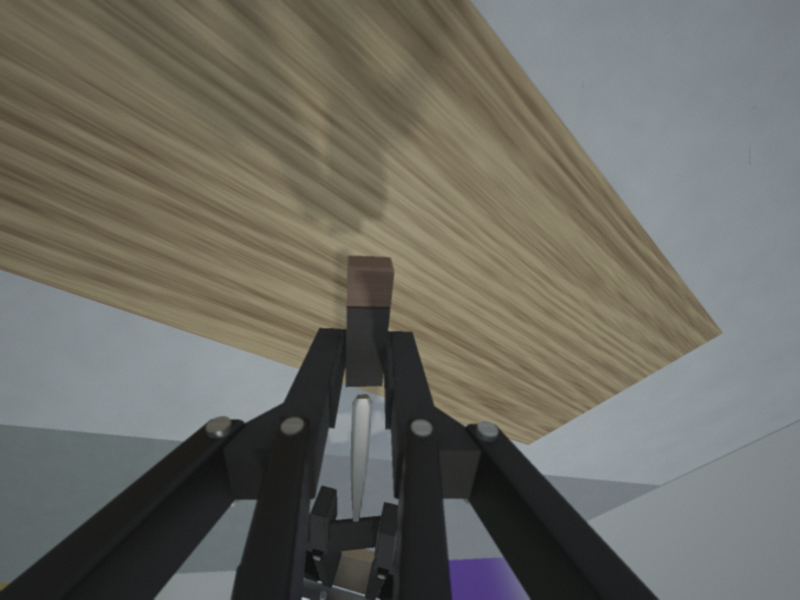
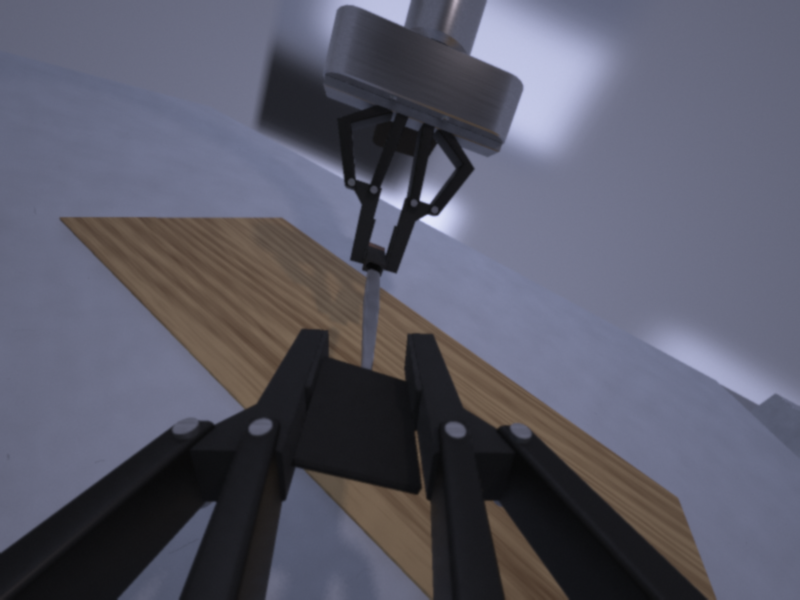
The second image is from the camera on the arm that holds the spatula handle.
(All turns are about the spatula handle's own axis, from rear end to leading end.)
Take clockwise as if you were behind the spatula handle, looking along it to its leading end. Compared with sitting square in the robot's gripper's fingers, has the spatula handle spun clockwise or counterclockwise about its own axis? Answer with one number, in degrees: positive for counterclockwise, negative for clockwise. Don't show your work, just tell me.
-18

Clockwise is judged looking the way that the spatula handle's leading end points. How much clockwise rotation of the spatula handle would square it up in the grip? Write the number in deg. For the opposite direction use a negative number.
-18

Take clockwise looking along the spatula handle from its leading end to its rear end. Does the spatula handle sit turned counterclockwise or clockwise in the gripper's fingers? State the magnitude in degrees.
counterclockwise, 18 degrees
